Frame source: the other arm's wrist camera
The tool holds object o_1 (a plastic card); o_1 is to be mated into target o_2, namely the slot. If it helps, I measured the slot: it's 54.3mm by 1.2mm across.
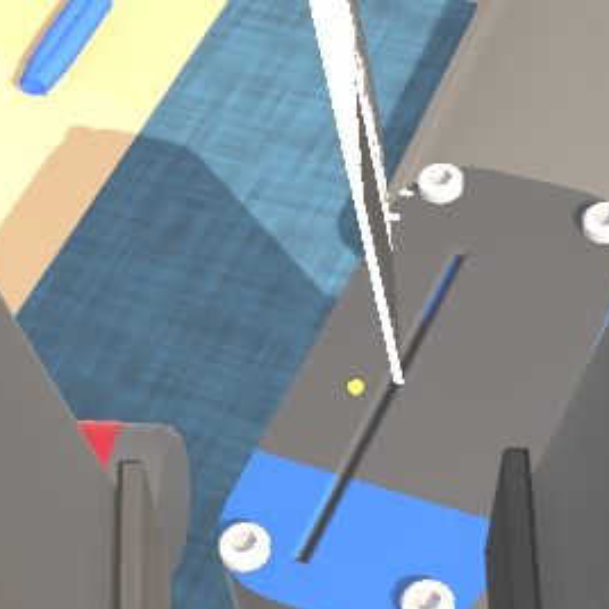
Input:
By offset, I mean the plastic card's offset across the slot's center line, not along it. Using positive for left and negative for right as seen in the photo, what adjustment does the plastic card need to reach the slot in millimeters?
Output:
+2.5 mm
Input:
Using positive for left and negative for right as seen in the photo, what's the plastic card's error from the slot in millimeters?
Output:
-2.5 mm
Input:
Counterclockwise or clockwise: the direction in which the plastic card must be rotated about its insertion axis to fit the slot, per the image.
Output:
clockwise
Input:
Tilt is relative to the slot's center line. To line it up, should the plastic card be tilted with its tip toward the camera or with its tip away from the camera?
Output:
Tilt it 10° with its tip away from the camera.
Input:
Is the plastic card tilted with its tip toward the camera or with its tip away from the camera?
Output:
It's tilted 10° with its tip toward the camera.
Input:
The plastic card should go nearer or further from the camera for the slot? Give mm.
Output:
Nearer, 4.9 mm.
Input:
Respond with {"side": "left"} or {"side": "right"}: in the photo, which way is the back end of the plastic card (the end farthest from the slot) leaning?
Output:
{"side": "left"}
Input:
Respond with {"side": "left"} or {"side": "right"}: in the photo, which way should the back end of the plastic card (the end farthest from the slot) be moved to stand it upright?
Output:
{"side": "right"}
